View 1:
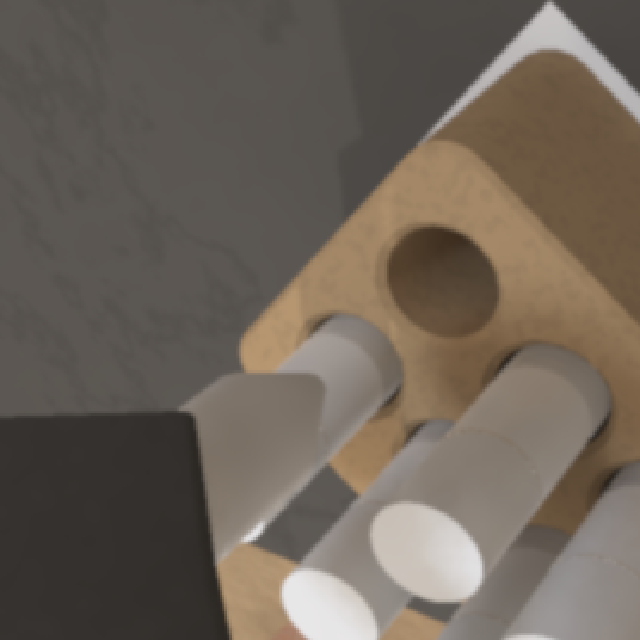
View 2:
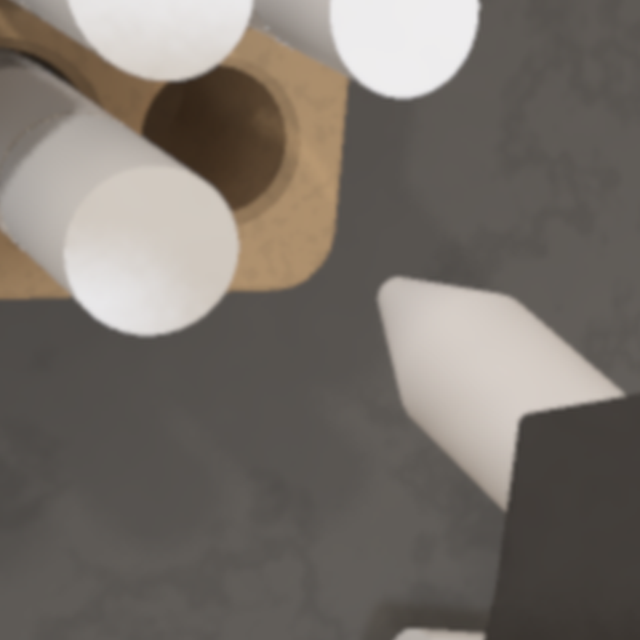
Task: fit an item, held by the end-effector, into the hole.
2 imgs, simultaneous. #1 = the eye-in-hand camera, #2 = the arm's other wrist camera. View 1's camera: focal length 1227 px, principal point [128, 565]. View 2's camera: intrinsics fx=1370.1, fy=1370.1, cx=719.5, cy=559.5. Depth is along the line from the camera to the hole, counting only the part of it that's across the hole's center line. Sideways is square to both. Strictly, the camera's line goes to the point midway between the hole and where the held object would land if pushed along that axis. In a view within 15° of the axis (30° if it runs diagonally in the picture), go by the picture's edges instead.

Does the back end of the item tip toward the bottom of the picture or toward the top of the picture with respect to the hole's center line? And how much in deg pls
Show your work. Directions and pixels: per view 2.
Tip at [394, 294]
20 mm back along its center line: [486, 380]
If it were straight, that would be at [485, 356]
The difference has a component of 25.0 px toward the bottom of the picture
At about 7.76 px/mm, that's 25.0 / 7.76 = 3.2 mm
Its back end leans asin(3.2 / 20) = 9° that way, so its tip points toward the top of the picture
=> Down, 9°
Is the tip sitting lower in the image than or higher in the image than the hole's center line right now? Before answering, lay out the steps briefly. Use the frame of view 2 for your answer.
Tip at [394, 294], hole at [220, 144]
Gap along the axis ≈ 42.8 mm
Pushed straight in, it lands at [238, 187]
Its miss has a component of 46.2 px toward the bottom of the picture
Scale that way ≈ 7.15 px/mm
Offset = 46.2 / 7.15 = 6.5 mm
=> Lower
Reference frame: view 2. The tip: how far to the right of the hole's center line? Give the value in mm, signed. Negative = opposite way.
1.1
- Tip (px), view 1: [311, 387]
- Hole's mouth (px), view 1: [437, 287]
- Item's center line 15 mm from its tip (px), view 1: [260, 430]
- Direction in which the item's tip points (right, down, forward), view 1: [0.56, -0.49, 0.67]
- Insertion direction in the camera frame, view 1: [0.60, -0.59, 0.54]
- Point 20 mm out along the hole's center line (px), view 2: [288, 189]
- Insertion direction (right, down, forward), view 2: [-0.65, -0.46, 0.60]
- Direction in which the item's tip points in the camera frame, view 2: [-0.64, -0.59, 0.49]
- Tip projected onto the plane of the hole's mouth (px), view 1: [447, 255]
